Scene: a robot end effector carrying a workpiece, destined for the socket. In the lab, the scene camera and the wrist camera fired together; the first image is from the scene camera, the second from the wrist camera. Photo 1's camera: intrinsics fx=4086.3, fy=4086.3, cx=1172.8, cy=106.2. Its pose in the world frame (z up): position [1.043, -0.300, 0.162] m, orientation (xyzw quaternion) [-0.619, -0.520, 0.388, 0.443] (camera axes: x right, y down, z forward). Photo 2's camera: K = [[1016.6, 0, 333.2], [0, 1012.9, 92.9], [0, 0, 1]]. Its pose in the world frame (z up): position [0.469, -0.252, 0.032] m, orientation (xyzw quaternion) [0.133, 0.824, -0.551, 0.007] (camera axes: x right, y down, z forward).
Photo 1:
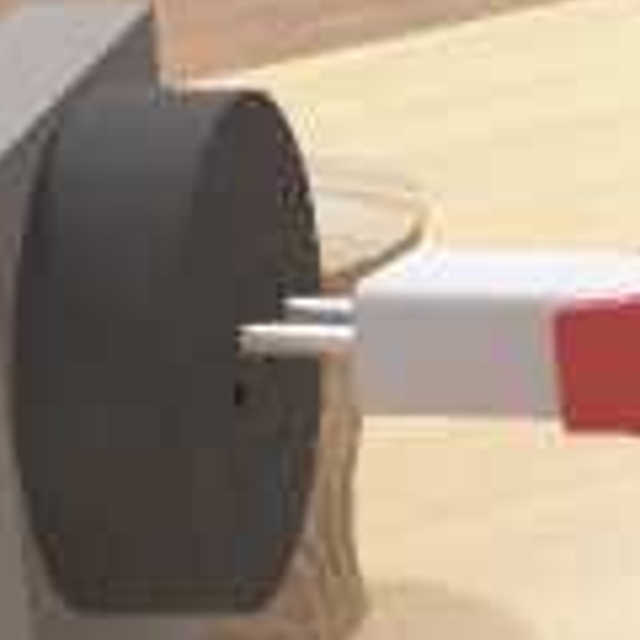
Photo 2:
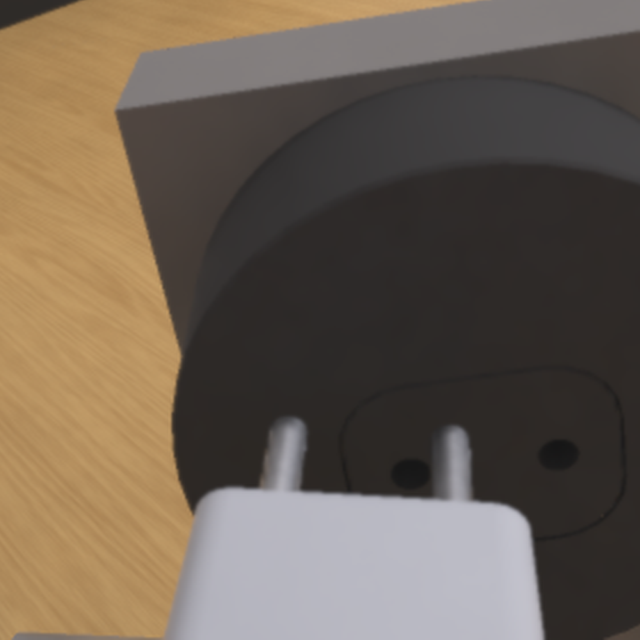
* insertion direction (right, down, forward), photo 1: [-1.00, 0.00, 0.05]
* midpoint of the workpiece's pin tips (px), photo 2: (368, 432)

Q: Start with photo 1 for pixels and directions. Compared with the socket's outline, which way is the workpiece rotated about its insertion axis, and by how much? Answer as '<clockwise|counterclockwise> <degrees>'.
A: clockwise 9

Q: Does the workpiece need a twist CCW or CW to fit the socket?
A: It needs a 9° twist CCW.

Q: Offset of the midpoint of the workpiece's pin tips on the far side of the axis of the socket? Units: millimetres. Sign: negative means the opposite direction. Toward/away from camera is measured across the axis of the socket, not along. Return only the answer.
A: -17.1

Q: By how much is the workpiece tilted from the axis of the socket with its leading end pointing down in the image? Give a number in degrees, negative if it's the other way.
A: -2

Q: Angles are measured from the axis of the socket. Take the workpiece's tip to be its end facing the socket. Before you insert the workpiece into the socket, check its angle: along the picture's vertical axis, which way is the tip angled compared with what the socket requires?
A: Up
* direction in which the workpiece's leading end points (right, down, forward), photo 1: [-0.99, -0.02, 0.13]
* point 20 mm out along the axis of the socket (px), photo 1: (385, 374)
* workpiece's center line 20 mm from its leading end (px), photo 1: (394, 329)
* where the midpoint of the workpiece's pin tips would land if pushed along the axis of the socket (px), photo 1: (225, 325)
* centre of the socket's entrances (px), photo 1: (256, 374)
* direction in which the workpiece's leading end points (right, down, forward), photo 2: [0.08, -0.41, 0.91]
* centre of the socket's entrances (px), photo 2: (484, 464)
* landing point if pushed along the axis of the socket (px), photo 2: (367, 398)

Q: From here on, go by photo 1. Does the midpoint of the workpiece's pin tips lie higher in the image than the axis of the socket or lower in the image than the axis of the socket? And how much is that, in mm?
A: 7.3 mm higher

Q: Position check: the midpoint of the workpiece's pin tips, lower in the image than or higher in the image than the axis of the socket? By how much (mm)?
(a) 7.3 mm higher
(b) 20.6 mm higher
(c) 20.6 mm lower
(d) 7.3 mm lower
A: a
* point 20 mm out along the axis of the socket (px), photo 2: (510, 597)

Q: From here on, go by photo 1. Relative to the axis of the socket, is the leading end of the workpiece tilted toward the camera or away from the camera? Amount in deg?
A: 5° away

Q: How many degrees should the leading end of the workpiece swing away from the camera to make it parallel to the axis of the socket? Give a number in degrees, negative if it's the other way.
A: -5
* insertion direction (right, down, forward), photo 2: [-0.01, -0.40, 0.92]
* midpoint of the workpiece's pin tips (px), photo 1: (265, 325)
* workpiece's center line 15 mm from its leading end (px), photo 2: (362, 533)

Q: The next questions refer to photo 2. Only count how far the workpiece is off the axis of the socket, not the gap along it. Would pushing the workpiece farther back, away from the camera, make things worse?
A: No

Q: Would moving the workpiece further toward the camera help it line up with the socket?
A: No
